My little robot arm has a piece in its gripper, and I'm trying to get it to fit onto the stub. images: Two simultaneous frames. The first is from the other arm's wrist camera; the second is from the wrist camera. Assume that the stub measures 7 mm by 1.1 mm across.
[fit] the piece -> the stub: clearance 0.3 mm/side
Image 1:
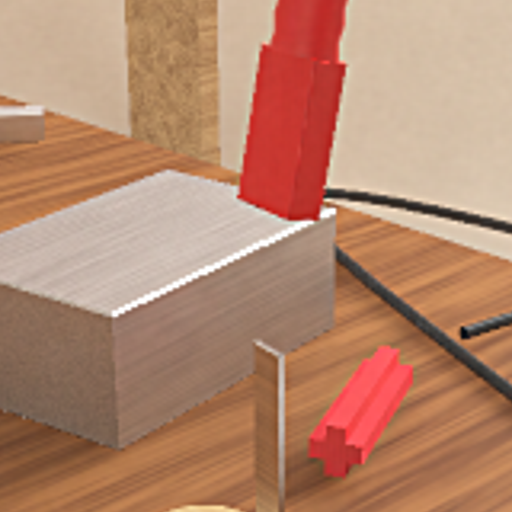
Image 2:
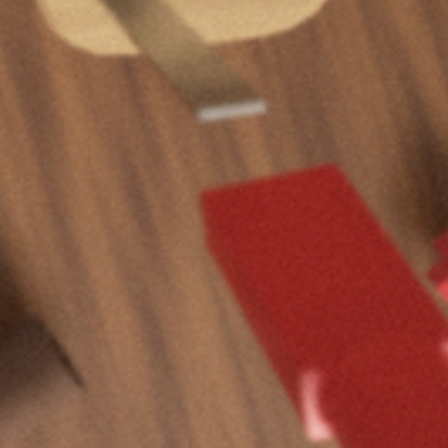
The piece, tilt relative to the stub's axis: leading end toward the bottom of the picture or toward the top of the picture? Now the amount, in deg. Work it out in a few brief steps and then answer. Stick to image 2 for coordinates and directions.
Leading end at (270, 204)
20 mm back along its center line: (368, 361)
If it were straight, that would be at (364, 315)
The difference has a component of 49.2 px toward the bottom of the picture
At about 12.29 px/mm, that's 49.2 / 12.29 = 4.0 mm
Its rear end leans asin(4.0 / 20) = 12° that way, so its leading end points toward the top of the picture
Answer: 12° up
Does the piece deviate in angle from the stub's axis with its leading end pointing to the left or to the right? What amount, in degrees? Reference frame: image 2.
2° left
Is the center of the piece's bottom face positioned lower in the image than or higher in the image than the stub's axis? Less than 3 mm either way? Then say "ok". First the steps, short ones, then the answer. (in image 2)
Leading end at (270, 204), stub at (232, 111)
Gap along the axis ≈ 24.4 mm
Pushed straight on, it lands at (185, 104)
Its miss has a component of 7.0 px toward the top of the picture
Scale that way ≈ 9.31 px/mm
Offset = 7.0 / 9.31 = 0.8 mm
Answer: ok
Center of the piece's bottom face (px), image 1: (277, 210)
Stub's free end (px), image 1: (269, 347)
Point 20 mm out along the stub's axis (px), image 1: (268, 227)
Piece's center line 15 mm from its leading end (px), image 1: (294, 110)
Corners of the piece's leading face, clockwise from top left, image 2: (197, 189), (336, 159), (343, 219), (205, 248)
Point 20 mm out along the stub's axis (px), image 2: (305, 192)
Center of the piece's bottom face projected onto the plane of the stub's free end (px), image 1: (278, 359)
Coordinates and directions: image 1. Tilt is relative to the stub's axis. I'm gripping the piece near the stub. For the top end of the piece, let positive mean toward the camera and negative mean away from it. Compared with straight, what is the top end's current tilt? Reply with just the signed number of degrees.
-7
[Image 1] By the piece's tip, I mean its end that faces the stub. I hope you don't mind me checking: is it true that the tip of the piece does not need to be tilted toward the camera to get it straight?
Yes
